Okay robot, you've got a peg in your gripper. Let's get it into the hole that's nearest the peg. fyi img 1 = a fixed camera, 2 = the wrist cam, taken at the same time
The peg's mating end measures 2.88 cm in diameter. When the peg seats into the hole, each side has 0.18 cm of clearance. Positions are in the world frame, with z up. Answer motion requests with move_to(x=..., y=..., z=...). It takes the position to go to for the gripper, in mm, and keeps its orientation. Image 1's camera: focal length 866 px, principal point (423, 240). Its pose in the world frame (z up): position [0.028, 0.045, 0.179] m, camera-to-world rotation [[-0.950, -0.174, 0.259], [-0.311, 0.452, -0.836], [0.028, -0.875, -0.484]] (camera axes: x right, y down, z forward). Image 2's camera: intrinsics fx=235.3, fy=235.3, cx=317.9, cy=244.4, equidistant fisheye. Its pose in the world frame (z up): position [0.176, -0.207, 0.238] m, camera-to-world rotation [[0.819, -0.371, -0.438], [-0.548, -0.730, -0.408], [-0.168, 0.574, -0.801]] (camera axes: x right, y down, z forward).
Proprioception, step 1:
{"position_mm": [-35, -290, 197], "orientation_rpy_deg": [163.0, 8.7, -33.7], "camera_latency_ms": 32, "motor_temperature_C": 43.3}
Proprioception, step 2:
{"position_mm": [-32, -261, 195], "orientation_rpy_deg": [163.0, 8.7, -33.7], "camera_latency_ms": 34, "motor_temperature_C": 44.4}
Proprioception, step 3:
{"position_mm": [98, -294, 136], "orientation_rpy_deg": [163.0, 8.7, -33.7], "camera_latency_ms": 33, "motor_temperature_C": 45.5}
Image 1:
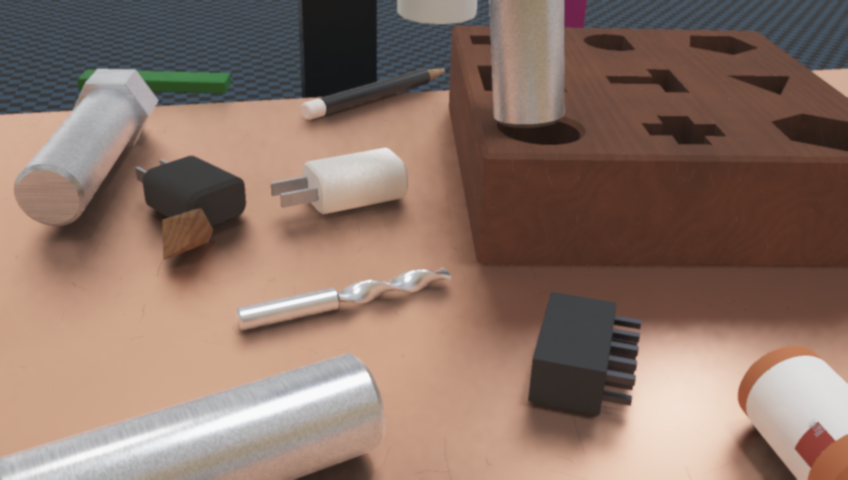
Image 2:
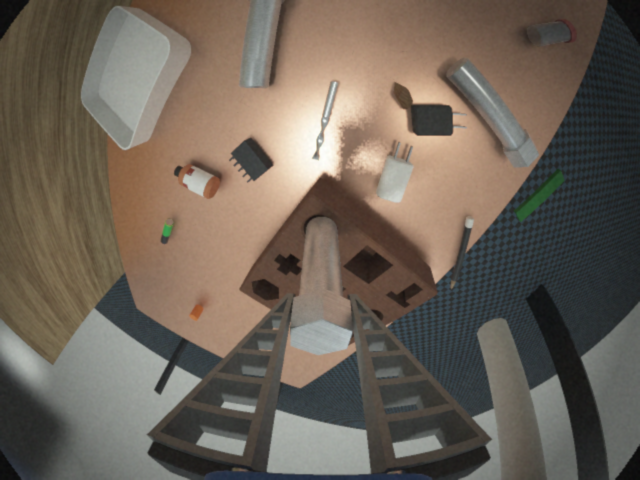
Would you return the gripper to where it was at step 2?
move_to(x=-32, y=-261, z=195)
